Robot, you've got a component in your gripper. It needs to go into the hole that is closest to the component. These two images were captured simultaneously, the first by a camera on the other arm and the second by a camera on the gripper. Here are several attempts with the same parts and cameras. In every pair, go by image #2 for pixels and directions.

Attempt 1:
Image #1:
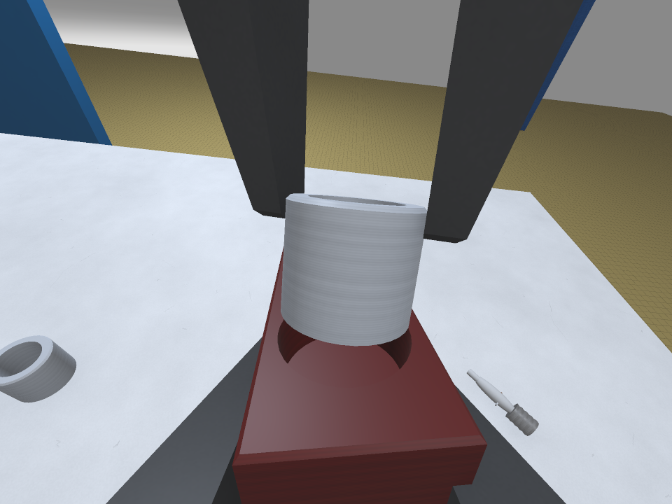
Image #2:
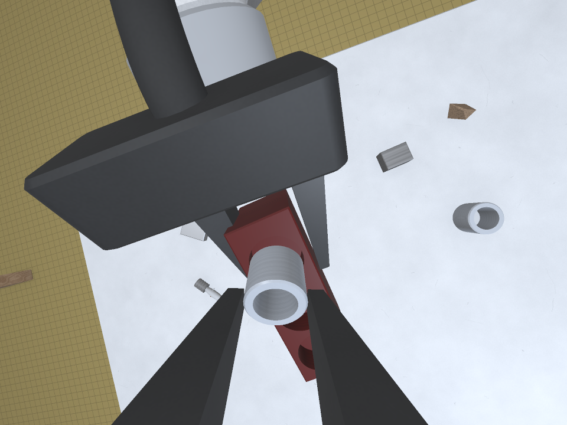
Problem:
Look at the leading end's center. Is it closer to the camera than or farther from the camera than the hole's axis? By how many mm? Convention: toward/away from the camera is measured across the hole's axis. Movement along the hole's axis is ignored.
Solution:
0.0 mm

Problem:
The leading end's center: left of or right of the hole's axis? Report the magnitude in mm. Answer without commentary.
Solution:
0.0 mm

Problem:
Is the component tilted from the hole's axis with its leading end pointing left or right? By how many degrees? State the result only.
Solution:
right, 1°

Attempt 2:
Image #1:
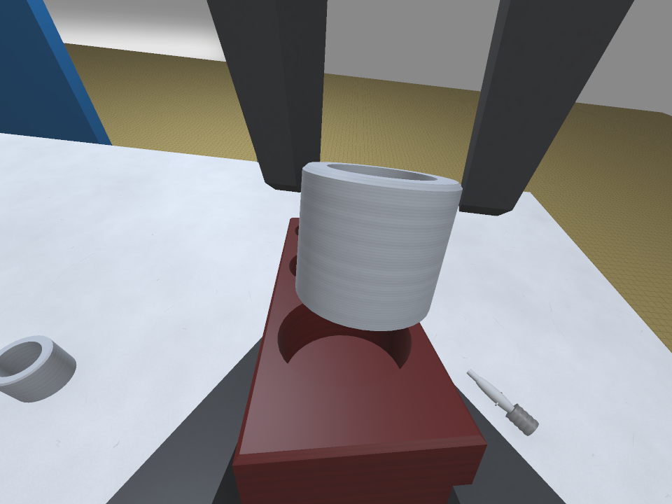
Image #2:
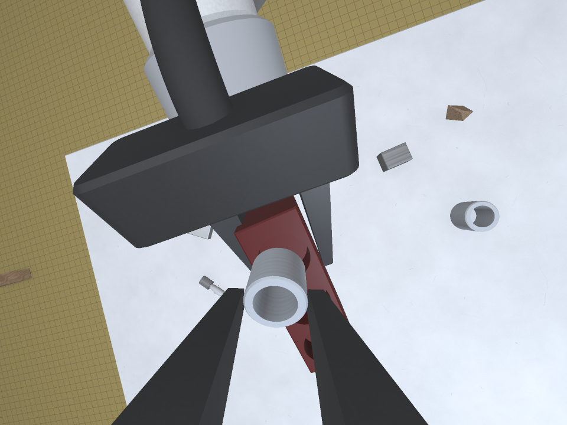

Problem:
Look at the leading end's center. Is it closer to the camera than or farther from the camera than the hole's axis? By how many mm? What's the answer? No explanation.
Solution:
farther, 0.6 mm

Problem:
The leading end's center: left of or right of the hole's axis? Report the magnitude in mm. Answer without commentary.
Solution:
left, 3.4 mm

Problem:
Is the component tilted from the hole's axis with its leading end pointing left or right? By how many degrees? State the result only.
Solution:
right, 5°

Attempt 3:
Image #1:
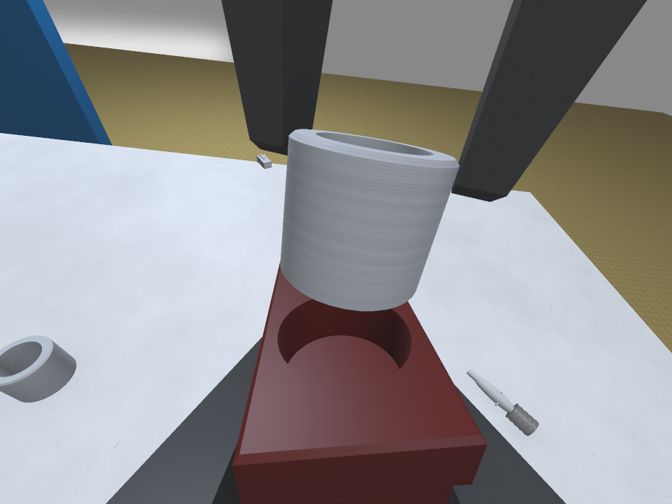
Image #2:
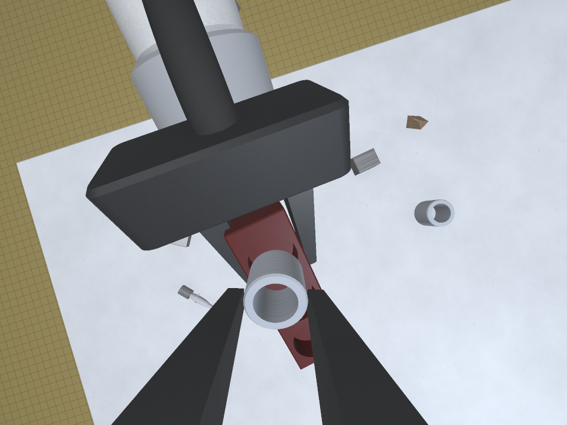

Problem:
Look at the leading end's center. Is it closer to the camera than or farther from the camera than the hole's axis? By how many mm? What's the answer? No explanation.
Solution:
farther, 0.3 mm

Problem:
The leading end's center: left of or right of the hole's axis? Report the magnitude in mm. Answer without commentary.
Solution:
left, 0.6 mm

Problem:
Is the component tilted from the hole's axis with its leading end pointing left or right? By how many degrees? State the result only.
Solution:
right, 8°

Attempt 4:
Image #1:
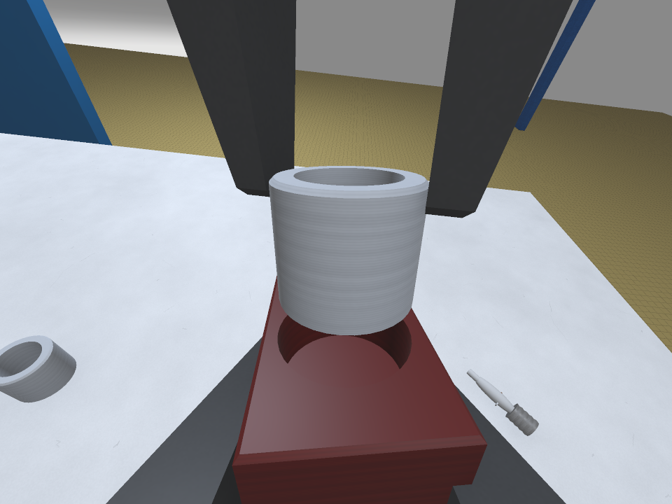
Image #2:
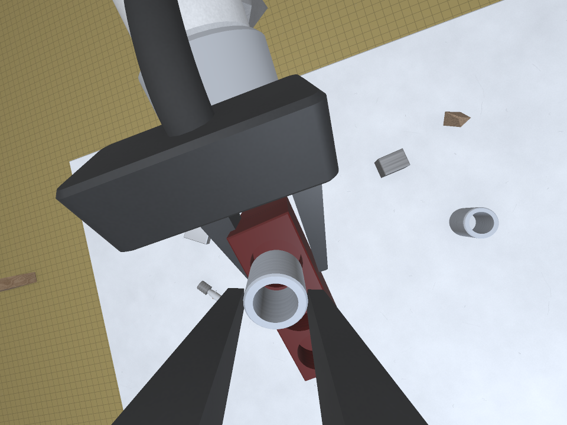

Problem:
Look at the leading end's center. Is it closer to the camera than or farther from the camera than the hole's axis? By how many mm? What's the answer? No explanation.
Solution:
0.0 mm

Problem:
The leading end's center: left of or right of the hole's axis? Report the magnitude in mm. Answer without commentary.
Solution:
0.0 mm

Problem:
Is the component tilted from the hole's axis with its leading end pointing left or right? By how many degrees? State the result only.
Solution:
0°

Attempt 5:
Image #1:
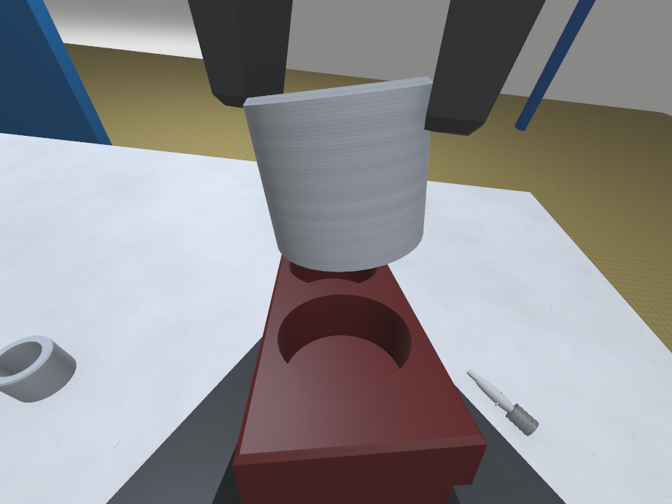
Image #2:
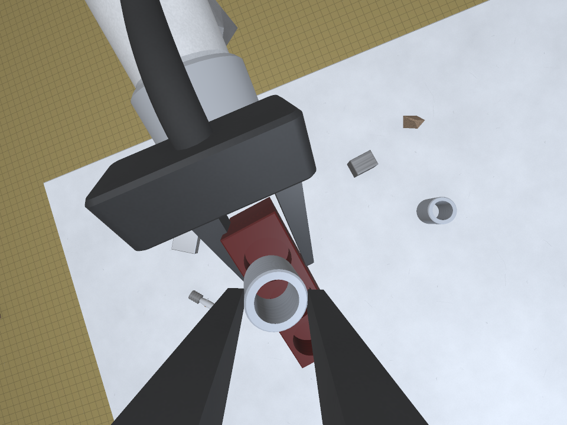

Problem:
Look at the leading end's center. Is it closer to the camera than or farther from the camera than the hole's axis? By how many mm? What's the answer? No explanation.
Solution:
farther, 0.6 mm

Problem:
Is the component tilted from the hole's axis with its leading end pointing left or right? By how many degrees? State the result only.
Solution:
left, 4°

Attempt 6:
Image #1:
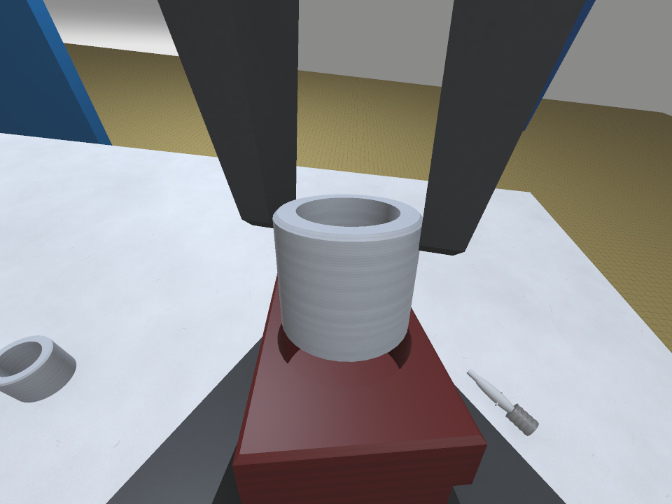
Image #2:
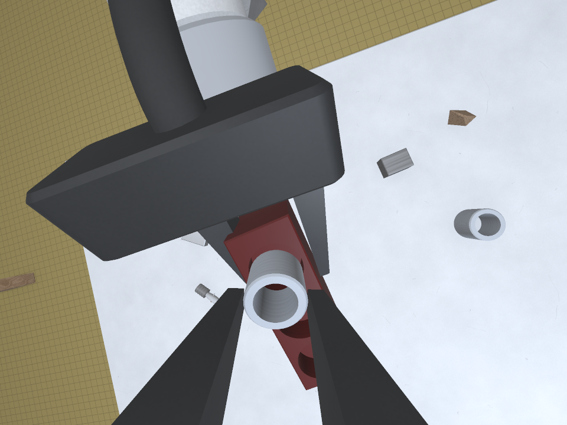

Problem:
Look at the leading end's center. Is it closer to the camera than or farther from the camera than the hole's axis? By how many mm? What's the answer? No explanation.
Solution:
farther, 0.4 mm

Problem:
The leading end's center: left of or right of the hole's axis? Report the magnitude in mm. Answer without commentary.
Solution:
right, 0.2 mm

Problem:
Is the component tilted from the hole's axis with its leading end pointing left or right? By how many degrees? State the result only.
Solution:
0°
